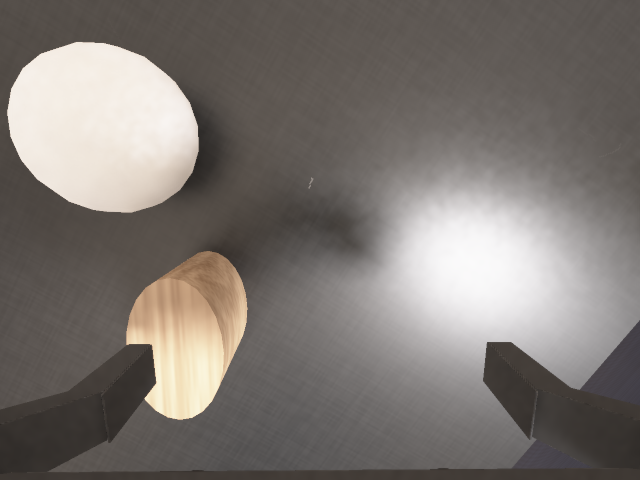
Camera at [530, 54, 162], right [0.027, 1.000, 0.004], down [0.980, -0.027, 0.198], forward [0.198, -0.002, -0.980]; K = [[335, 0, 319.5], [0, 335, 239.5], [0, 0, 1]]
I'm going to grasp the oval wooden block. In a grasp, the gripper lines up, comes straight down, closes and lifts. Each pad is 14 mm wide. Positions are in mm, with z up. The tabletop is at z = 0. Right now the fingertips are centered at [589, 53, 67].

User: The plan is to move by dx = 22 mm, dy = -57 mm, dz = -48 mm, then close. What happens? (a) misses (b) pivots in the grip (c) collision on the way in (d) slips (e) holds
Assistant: e
